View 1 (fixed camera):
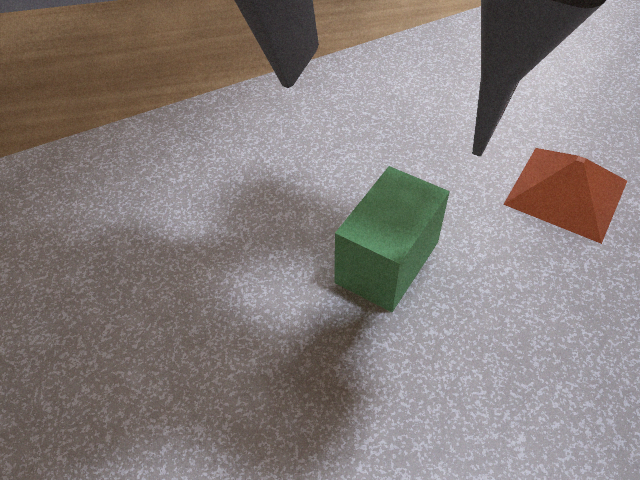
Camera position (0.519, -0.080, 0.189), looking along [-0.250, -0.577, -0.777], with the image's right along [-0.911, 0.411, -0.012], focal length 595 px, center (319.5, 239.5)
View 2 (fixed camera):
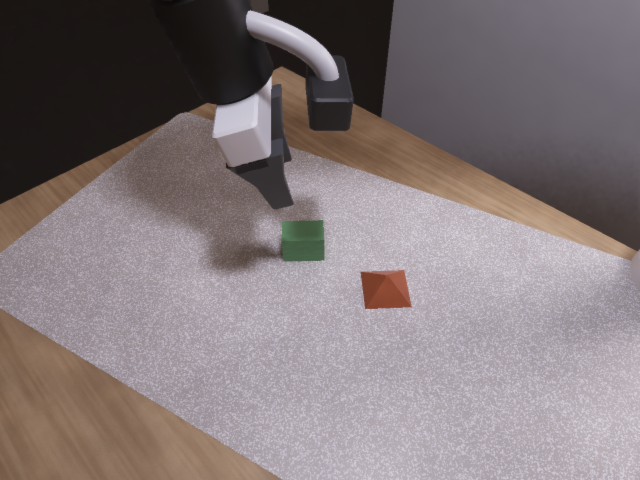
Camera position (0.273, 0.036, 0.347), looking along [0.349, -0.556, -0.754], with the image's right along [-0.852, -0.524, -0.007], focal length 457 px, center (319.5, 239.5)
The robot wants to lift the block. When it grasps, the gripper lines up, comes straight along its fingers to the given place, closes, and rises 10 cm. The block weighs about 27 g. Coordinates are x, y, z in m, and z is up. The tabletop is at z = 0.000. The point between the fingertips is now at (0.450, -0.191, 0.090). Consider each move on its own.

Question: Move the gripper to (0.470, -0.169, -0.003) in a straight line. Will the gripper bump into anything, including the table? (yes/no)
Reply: yes

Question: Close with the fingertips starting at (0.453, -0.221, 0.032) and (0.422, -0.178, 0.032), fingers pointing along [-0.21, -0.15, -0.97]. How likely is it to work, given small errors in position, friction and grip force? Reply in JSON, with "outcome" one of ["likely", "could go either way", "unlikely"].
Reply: {"outcome": "could go either way"}

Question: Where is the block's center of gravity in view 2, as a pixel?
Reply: (303, 241)

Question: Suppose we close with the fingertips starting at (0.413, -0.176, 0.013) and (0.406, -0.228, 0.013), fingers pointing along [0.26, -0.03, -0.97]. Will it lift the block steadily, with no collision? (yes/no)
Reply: no

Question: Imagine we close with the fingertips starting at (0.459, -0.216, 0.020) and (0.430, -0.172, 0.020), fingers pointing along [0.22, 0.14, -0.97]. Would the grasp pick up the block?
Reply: Yes
